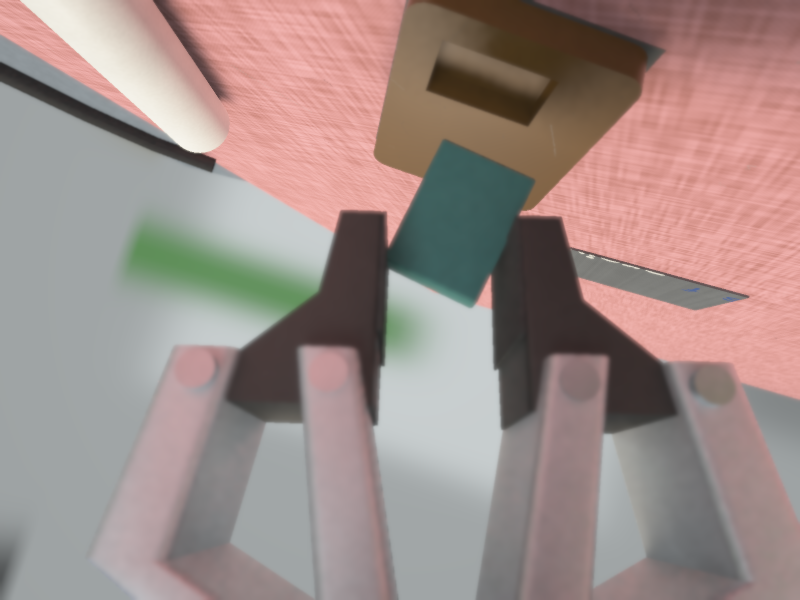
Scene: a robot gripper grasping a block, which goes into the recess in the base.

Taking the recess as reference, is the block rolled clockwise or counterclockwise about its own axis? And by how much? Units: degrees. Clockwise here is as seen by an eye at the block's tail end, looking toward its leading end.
8 deg counterclockwise
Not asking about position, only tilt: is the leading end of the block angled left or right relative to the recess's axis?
right
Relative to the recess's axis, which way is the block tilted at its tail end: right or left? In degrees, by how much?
10 deg left
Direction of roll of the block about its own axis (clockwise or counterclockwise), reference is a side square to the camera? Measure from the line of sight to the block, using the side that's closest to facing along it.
counterclockwise
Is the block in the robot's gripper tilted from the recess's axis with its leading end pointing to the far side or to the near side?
near side
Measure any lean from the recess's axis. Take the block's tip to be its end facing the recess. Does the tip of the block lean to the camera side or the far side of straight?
It leans to the camera side, by 11°.
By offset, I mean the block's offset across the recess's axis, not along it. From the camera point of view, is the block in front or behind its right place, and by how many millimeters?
Behind, 4.9 mm
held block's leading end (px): (486, 168)
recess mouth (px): (488, 86)
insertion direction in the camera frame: [0.28, -0.91, 0.30]
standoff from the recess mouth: 0.0107 m
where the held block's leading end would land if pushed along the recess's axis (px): (502, 111)
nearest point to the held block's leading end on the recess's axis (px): (471, 145)
